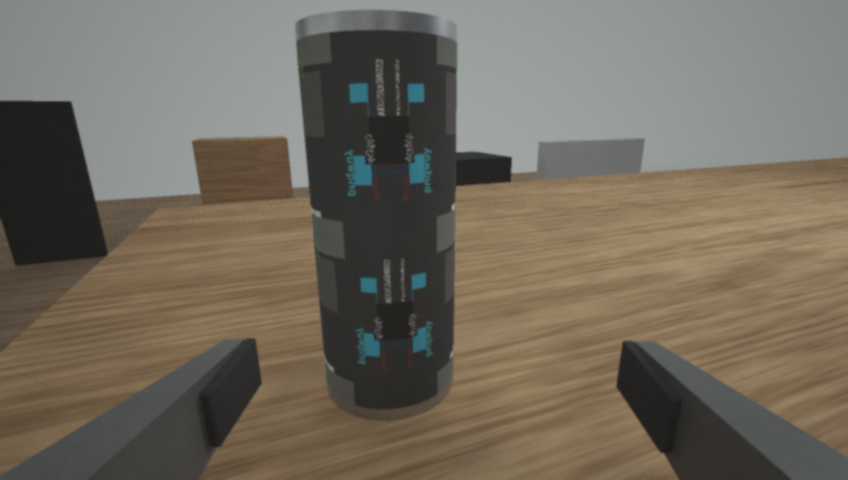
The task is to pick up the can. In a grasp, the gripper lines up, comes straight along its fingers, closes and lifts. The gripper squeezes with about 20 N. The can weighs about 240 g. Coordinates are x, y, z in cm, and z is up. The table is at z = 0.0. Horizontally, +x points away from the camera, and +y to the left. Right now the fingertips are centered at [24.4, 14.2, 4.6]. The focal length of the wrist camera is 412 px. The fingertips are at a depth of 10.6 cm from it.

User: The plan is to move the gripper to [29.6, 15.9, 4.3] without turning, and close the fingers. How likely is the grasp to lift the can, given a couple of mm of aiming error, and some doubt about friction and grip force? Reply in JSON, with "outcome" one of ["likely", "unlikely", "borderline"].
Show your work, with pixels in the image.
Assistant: Open fingertips: [268, 289] and [510, 289]
Their height above the table: 4.3 cm
Way in: clear.
The fingers overlap it by 2.0 cm from their tips.
Width at the pads: 5.0 cm
Once gripped, the pads press on it about 15° from head-on.
Weight: about 240 g
Center of mass: [385, 224]
The pads can hold that.
Answer: {"outcome": "likely"}

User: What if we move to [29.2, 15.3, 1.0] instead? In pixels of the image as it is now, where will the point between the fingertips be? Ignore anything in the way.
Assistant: [405, 371]

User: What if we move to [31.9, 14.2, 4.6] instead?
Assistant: [431, 263]

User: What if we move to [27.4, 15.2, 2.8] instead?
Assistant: [406, 358]

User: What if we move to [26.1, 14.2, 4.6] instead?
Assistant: [435, 327]

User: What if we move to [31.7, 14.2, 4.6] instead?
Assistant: [431, 264]

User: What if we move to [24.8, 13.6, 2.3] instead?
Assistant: [460, 424]

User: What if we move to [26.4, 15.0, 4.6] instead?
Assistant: [409, 324]

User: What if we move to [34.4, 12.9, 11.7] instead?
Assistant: [460, 90]
